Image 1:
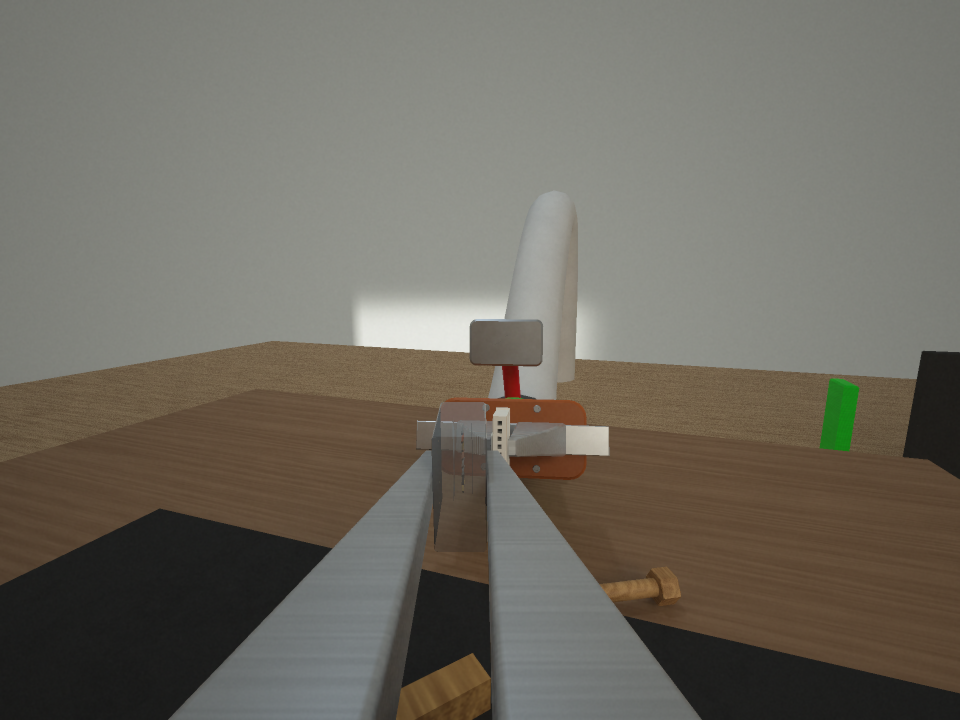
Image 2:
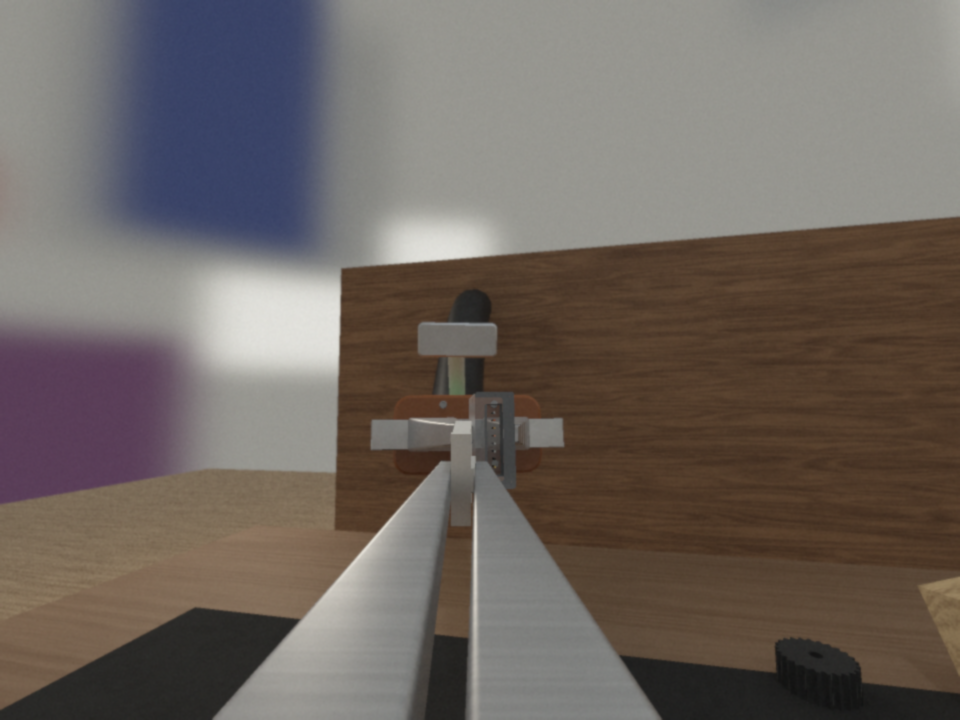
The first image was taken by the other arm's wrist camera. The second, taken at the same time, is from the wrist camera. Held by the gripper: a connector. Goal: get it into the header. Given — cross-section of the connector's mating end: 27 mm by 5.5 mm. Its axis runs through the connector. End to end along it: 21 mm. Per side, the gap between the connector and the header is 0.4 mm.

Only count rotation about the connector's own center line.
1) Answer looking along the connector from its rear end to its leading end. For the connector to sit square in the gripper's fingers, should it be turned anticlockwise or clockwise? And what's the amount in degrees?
0.0°
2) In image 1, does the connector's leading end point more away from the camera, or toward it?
Toward
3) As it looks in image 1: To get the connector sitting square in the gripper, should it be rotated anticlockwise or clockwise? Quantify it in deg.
0.0°
